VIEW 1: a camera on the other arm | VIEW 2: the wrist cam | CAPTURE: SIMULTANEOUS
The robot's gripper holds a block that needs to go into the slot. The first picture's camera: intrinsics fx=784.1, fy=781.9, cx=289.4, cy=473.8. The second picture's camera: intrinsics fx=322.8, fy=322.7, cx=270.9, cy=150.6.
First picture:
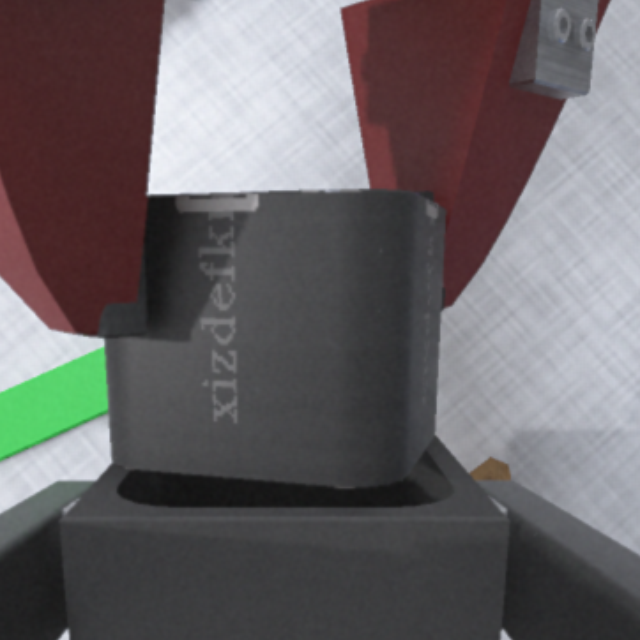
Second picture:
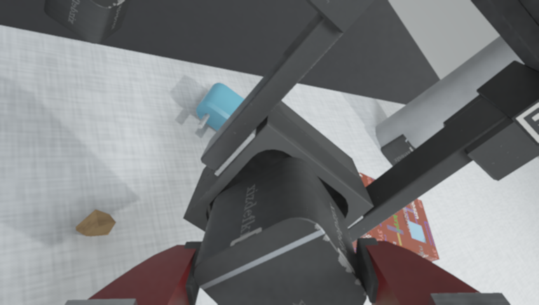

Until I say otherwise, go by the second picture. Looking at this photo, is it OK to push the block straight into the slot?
No. Turn the block 18° anticlockwise, as seen from its rear end. Then slide it straight in.
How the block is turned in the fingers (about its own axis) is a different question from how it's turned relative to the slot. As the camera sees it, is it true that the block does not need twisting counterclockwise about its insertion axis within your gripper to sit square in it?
Yes
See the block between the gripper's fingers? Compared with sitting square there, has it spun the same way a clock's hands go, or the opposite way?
It has spun the opposite way to a clock's hands, by 31°.
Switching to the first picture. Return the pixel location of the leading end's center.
(284, 445)
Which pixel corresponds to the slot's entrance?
(285, 463)
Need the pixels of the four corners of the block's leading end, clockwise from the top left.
(89, 467), (211, 413), (441, 427), (397, 493)
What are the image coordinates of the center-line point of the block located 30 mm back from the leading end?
(284, 257)
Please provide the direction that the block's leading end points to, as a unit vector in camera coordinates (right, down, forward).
[0.00, 0.97, 0.26]
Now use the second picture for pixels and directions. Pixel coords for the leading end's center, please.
(280, 215)
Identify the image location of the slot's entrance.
(276, 213)
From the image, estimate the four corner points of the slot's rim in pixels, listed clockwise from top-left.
(268, 138), (359, 207), (282, 272), (196, 218)
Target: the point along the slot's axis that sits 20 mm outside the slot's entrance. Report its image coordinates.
(276, 245)
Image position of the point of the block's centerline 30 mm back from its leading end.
(281, 269)
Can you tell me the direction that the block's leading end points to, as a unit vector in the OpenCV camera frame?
[0.02, -0.45, 0.89]
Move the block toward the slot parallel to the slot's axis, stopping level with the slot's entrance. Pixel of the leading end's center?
(280, 209)
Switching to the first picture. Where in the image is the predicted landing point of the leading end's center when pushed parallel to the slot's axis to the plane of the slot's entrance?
(284, 466)
